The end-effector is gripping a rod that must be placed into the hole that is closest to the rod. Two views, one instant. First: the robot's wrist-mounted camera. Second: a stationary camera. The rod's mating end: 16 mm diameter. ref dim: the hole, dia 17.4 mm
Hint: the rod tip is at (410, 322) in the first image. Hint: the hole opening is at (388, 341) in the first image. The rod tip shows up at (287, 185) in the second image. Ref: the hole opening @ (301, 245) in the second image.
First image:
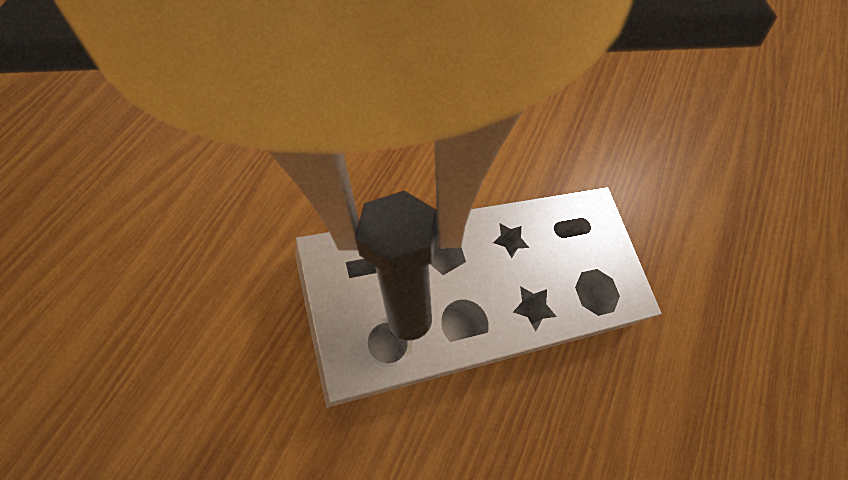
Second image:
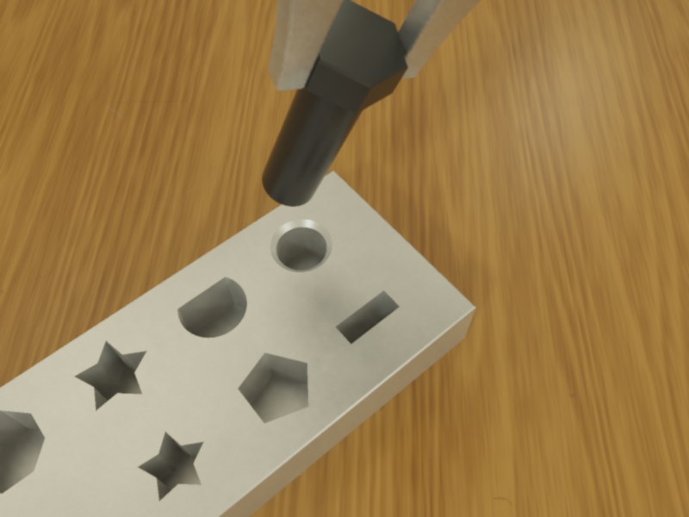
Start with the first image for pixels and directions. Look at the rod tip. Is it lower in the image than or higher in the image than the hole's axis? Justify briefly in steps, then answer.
Lower end at (410, 322), hole at (388, 341)
Gap along the axis ≈ 34.7 mm
Pushed straight in, it lands at (392, 340)
Its miss has a component of 1.4 px toward the top of the picture
Scale that way ≈ 2.35 px/mm
Offset = 1.4 / 2.35 = 0.6 mm
Final answer: Higher
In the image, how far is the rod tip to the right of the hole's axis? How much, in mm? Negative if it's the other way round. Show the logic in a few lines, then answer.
Lower end at (410, 322), hole at (388, 341)
Gap along the axis ≈ 34.7 mm
Pushed straight in, it lands at (392, 340)
Its miss has a component of 4.3 px right
Scale that way ≈ 2.32 px/mm
Offset = 4.3 / 2.32 = 1.9 mm
Final answer: +1.9
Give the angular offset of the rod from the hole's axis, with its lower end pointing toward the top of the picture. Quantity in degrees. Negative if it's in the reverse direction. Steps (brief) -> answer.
Lower end at (410, 322)
50 mm back along its center line: (399, 244)
If it were straight, that would be at (448, 281)
The difference has a component of 37.1 px toward the top of the picture
At about 3.35 px/mm, that's 37.1 / 3.35 = 11.1 mm
Its top leans asin(11.1 / 50) = 13° that way, so its lower end points toward the bottom of the picture
Final answer: -13
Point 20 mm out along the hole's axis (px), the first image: (397, 332)
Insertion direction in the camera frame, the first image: [-0.24, 0.37, 0.90]
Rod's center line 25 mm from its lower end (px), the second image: (311, 136)
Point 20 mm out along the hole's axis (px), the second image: (296, 211)
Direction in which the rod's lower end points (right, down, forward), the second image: [-0.32, 0.40, 0.86]
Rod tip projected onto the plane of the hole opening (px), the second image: (296, 248)
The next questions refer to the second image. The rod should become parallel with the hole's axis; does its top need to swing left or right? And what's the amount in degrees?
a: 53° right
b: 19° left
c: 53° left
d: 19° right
b
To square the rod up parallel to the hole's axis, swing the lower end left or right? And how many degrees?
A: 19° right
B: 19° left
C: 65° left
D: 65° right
A
